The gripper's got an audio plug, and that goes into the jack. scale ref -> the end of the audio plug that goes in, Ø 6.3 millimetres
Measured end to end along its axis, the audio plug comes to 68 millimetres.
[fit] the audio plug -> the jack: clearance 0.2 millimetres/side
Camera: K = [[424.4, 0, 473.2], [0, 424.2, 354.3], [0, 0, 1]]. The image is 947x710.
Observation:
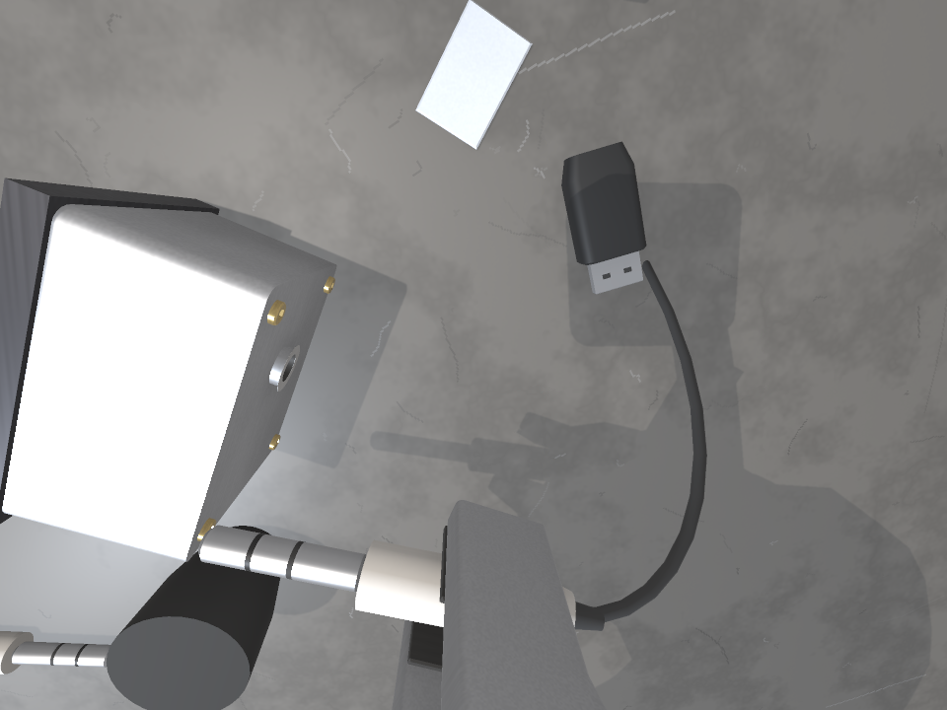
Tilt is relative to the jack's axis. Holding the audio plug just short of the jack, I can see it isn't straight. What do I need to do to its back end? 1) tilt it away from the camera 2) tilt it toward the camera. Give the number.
1

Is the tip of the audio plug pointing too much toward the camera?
No

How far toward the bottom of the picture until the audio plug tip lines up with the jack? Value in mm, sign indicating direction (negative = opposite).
-36.9

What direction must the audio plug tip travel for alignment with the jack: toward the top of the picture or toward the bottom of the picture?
Up

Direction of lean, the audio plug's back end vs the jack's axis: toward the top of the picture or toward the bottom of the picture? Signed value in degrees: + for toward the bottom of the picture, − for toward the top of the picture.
-6

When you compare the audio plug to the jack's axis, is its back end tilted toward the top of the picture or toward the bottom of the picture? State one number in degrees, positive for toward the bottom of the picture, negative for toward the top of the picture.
-6

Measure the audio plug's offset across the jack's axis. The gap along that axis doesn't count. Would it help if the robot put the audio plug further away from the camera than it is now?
Yes

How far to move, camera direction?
8.2 mm away from the camera.
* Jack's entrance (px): [288, 368]
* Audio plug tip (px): [206, 542]
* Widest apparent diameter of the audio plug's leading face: 28 px
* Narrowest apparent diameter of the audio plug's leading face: 11 px
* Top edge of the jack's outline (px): [295, 355]
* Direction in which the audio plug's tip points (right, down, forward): [-0.98, -0.19, 0.00]
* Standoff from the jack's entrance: 2.0 mm
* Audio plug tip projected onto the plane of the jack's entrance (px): [195, 539]
